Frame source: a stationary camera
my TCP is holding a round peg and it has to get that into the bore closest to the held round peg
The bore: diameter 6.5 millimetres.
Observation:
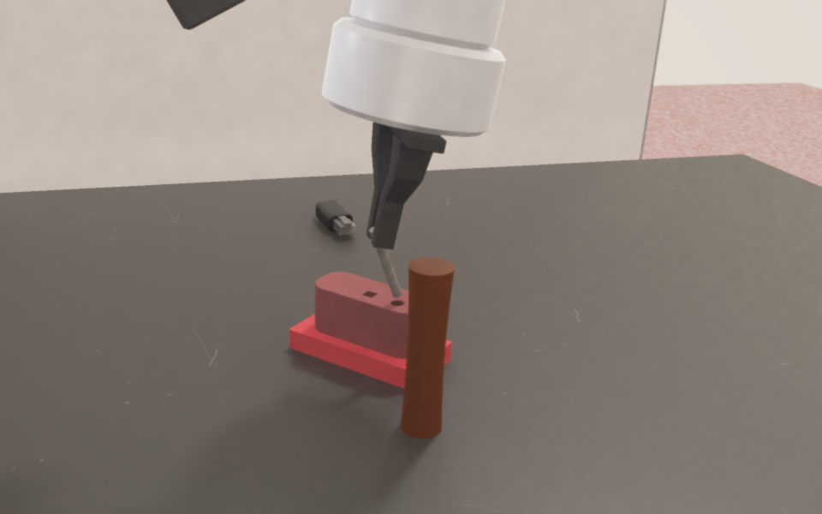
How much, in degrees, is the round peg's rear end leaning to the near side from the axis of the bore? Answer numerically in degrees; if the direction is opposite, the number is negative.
10

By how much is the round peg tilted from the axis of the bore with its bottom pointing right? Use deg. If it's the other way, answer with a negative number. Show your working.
Bottom at (397,295)
20 mm back along its center line: (385,262)
If it were straight, that would be at (399,257)
The difference has a component of 13.4 px left
At about 2.08 px/mm, that's 13.4 / 2.08 = 6.4 mm
Its rear end leans asin(6.4 / 20) = 19° that way, so its bottom points right
So: 19
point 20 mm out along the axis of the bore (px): (399,265)
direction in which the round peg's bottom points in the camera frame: [0.28, 0.82, 0.51]
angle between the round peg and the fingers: 31°
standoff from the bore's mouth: 3.9 mm
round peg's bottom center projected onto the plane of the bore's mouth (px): (397,302)
